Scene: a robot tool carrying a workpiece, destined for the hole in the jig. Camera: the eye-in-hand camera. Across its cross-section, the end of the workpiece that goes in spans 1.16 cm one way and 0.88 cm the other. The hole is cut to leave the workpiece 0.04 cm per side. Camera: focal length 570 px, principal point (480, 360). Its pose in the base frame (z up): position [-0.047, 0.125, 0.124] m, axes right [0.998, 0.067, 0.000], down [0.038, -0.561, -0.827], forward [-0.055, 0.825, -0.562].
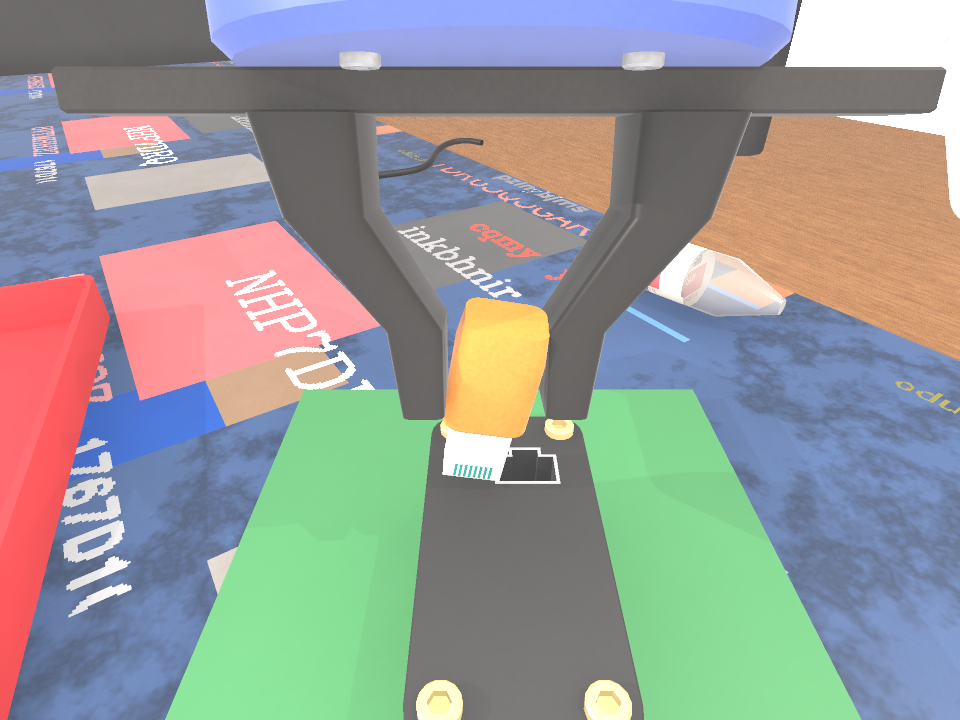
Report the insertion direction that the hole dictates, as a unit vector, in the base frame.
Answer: [0.00, 0.00, -1.00]
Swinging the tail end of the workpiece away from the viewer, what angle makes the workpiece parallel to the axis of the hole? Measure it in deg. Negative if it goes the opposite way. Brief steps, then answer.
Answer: If it were straight, the workpiece would be seen about 45° from end-on
It's seen about 41° from end-on
Its tail end leans 45 - 41 = 4° toward the viewer, so its bottom points away from the viewer
So: 4
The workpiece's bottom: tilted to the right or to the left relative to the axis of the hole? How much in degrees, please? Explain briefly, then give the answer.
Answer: Bottom at (471, 466)
30 mm back along its center line: (498, 353)
If it were straight, that would be at (469, 343)
The difference has a component of 29.6 px to the right
At about 5.69 px/mm, that's 29.6 / 5.69 = 5.2 mm
Its tail end leans asin(5.2 / 30) = 10° that way, so its bottom points to the left
So: left, 10°
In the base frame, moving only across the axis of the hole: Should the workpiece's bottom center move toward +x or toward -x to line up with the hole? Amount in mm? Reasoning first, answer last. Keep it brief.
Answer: Move to the right ≈ 11.7 mm, along [1.00, 0.02, 0.00]
Move away from the viewer ≈ 4.6 mm, along [-0.02, 1.00, 0.00]
x: 11.7 × 1.0 + 4.6 × -0.02 = 11.6 mm
So: +x, 11.6 mm
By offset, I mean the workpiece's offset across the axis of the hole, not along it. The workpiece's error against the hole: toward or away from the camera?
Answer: Toward
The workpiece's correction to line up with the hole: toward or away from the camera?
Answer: Away
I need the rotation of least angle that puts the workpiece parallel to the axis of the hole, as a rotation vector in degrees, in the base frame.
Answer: [-4, -10, 0]
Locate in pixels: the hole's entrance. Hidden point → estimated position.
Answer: (526, 468)
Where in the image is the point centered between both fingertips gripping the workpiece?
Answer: (494, 399)
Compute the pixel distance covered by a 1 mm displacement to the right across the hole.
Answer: 4.6
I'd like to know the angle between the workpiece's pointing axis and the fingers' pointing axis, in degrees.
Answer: 20°
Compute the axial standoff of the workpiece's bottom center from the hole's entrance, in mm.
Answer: 4.8 mm
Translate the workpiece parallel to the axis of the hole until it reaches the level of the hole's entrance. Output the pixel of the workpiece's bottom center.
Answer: (471, 482)
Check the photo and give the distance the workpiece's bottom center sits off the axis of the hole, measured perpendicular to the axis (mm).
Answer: 12.6 mm
